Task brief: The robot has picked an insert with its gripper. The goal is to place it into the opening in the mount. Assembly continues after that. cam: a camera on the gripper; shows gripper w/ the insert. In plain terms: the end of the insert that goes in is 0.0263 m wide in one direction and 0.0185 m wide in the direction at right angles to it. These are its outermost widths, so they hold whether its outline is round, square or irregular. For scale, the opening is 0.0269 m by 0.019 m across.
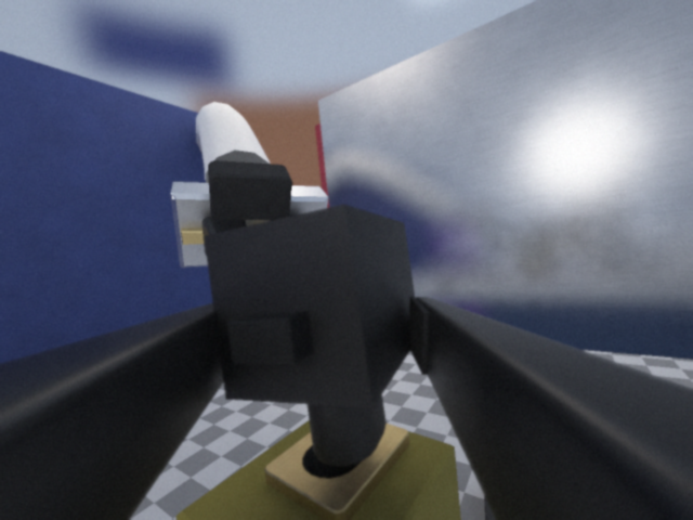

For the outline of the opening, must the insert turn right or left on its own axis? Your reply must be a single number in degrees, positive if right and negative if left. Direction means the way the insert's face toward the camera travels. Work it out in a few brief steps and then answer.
Across its tip, its midline runs from (325, 435) to (380, 440)
Matched to the opening, that would run from (329, 431) to (376, 445)
So it's rolled about 15° right
So: -15
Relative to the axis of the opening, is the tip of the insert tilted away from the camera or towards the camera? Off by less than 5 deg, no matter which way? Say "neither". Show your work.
If it were straight, the insert would be seen about 58° from end-on
It's seen about 61° from end-on
Its rear end leans 61 - 58 = 3° away from the camera, so its tip points towards the camera
So: neither
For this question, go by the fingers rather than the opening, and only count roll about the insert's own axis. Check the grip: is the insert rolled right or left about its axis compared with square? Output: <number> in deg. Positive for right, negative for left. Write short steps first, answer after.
Across its tip, its midline runs from (325, 435) to (380, 440)
Square in the fingers, that would run from (322, 442) to (381, 433)
So it's rolled about 23° left
So: -23
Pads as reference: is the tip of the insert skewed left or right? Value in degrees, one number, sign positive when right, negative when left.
+8
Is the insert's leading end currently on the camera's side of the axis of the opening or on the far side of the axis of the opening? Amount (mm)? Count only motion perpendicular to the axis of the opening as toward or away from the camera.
Camera's side, 9.0 mm
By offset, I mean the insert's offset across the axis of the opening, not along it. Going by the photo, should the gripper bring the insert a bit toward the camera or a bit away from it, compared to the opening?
A bit away from the camera, 9.0 mm.
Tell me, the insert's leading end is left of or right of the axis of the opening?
Right
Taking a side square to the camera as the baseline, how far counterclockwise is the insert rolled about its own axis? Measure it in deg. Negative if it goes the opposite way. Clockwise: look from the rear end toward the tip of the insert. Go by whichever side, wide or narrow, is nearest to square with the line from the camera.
-27
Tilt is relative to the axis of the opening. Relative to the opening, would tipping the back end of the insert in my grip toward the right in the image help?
Yes
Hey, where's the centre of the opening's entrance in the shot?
(340, 448)
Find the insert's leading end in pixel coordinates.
(351, 437)
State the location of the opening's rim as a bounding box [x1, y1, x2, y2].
[302, 424, 376, 478]
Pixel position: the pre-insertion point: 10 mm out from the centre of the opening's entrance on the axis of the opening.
(337, 418)
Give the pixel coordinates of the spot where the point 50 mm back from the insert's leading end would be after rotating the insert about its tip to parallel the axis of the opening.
(334, 268)
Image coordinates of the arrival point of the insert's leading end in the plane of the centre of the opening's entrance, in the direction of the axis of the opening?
(354, 466)
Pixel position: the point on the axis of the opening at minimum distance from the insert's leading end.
(337, 422)
